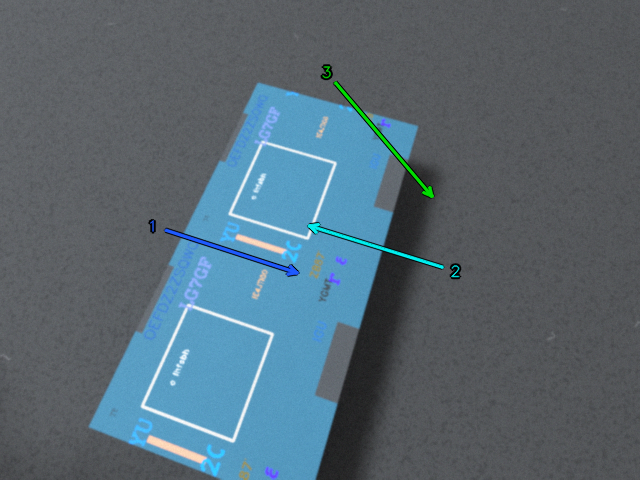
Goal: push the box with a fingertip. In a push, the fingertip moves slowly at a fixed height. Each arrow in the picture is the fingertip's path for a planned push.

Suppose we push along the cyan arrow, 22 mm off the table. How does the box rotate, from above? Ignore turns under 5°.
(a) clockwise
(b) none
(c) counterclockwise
c
